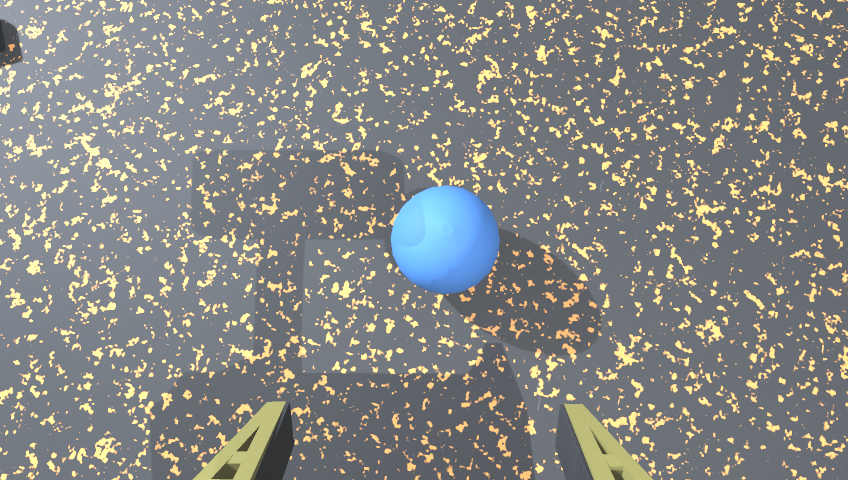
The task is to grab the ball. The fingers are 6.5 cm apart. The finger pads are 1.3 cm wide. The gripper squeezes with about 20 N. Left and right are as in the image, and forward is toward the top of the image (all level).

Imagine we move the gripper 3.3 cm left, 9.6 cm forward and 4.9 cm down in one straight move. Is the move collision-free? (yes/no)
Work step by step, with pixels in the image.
Path of the gripper's tip: (424, 424) to (336, 131)
Height above the table: 5.5 cm to 0.5 cm
After 5.5 cm, a finger hits the ball at (479, 257).
Answer: no
